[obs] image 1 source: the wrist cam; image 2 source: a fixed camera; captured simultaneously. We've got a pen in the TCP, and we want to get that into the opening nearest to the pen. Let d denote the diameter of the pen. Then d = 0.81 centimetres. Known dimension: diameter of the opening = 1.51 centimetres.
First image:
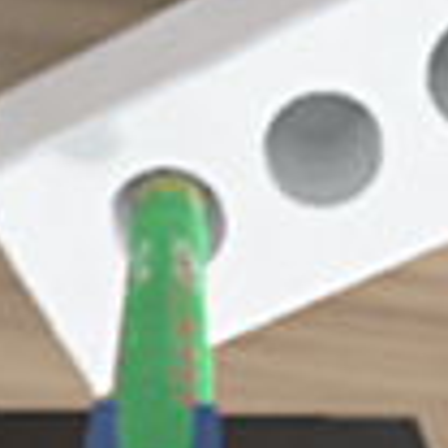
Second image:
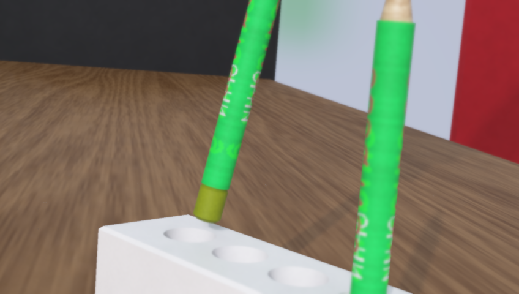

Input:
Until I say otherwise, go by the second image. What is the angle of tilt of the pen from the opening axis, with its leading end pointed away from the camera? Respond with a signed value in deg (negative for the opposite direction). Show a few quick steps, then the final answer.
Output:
If it were straight, the pen would be seen about 76° from end-on
It's seen about 76° from end-on
Its rear end leans 76 - 76 = 0°
Final answer: 0
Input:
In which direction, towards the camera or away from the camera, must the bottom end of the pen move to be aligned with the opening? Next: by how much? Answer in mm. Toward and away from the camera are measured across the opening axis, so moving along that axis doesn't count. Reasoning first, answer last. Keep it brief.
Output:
The second image: leading end at (206, 219), opening at (190, 234)
The first image: leading end at (168, 206), opening at (167, 224)
Let g be the gap along the axis, d the offset away from the second image's camera, and s the offset to the right in the second image
s ≈ 4.3 mm
In the second image it looks 4.6 mm out along the axis: 0.96 g + 0.26 d = 4.6
In the first image it looks -0.1 mm across the axis (right is positive): -0.99 d + 0.11 s = -0.1
Solving: g = 4.6 mm, d = 0.6 mm
Final answer: 0.6 mm towards
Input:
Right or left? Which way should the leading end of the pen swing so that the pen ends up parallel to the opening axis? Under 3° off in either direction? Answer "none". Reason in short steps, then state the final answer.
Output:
Leading end at (206, 219)
50 mm back along its center line: (251, 48)
If it were straight, that would be at (218, 42)
The difference has a component of 33.6 px right
At about 3.63 px/mm, that's 33.6 / 3.63 = 9.3 mm
Its rear end leans asin(9.3 / 50) = 11° that way, so its leading end points left
Final answer: Right
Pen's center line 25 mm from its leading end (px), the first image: (165, 262)
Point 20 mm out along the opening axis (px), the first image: (158, 299)
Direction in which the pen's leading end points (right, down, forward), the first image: [-0.04, -0.39, 0.92]
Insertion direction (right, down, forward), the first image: [0.00, -0.55, 0.84]
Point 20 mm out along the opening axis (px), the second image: (194, 165)
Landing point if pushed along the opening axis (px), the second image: (204, 235)
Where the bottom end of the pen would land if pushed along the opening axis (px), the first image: (170, 191)
